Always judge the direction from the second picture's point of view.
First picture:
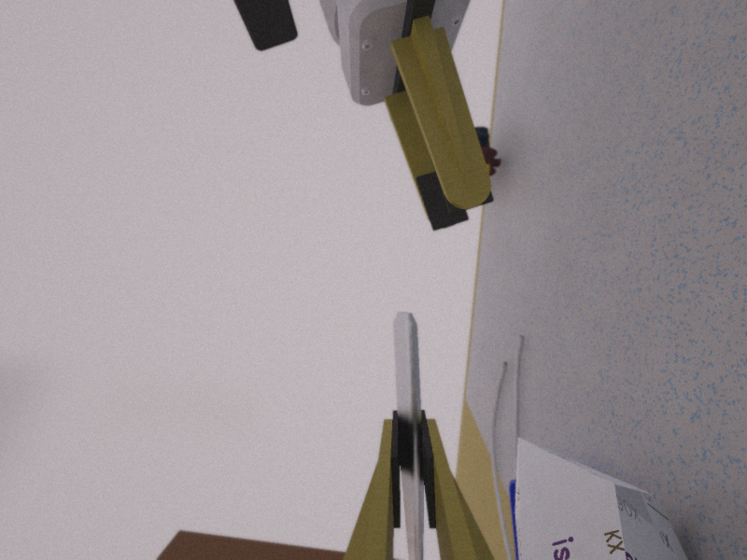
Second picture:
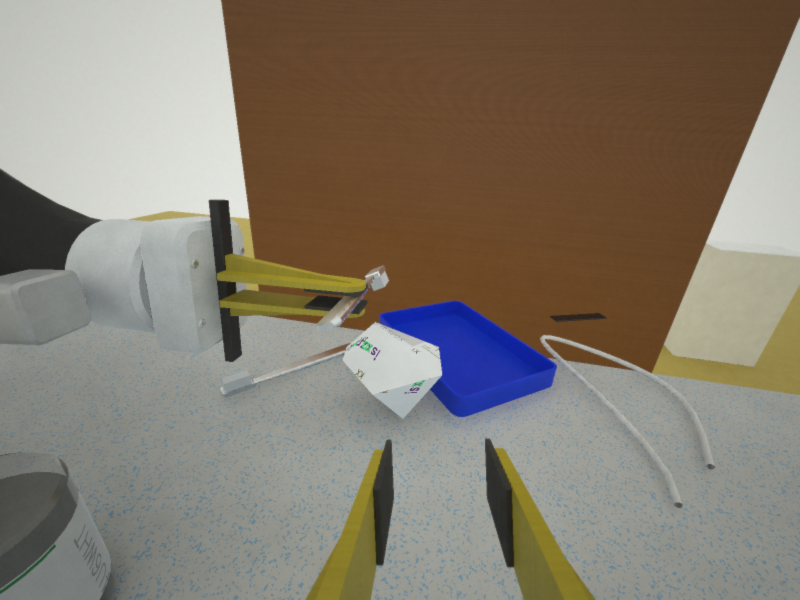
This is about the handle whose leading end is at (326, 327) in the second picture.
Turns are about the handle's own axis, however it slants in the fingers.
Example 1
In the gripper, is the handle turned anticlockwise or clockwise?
anticlockwise

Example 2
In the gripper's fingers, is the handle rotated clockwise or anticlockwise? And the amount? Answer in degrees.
anticlockwise, 25.9 degrees
